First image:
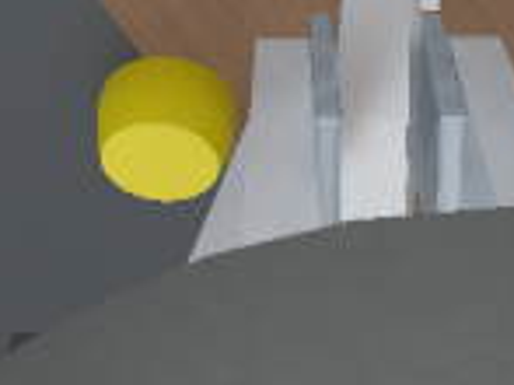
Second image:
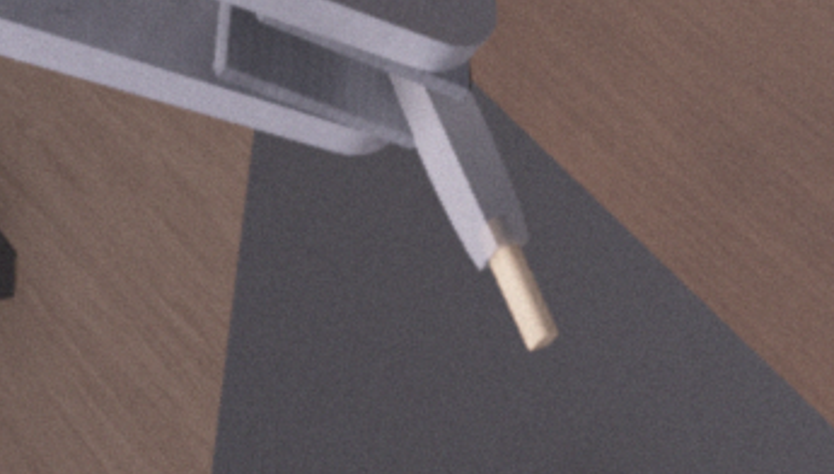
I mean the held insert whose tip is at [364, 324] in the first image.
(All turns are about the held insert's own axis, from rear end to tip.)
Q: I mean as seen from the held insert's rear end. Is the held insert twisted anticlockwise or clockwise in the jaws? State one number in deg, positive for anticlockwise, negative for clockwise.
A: -17

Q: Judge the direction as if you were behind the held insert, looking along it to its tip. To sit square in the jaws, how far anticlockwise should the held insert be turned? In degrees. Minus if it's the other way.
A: 17
